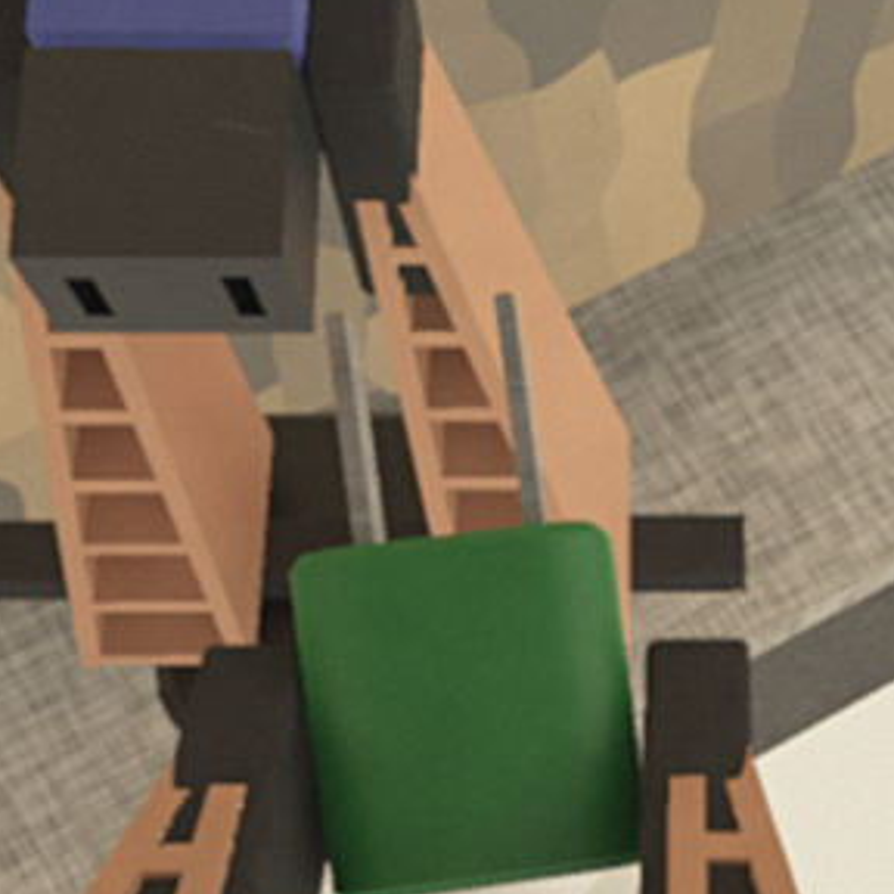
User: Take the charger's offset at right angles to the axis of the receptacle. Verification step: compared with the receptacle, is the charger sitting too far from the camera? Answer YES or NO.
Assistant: NO

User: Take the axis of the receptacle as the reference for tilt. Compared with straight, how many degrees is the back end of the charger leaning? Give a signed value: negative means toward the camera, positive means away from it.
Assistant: +13°

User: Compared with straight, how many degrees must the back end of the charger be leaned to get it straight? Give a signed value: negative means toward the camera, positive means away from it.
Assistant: -13°

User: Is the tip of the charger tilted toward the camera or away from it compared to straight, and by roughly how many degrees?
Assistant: Toward the camera, 13°

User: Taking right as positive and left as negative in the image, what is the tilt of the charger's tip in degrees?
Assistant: -10°

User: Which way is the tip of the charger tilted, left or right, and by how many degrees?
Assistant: Left, 10 degrees

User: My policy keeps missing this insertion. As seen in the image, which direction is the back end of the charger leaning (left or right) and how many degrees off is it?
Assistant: Right, 10 degrees

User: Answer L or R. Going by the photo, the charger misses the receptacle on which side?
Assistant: R
